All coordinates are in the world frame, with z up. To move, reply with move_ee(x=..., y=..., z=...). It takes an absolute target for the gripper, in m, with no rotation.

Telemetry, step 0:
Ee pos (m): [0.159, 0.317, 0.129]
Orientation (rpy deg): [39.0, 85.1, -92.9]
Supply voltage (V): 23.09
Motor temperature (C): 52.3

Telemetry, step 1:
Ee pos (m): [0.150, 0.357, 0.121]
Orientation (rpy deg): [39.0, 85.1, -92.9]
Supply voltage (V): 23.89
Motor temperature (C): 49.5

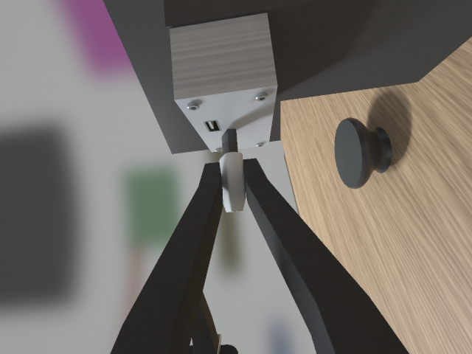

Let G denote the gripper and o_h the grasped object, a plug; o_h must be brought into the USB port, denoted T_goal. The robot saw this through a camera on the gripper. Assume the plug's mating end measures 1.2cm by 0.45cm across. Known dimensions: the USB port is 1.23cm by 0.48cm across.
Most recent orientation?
[39.0, 85.1, -92.9]

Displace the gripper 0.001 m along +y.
move_ee(x=0.150, y=0.358, z=0.121)

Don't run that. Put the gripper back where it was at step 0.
move_ee(x=0.159, y=0.317, z=0.129)
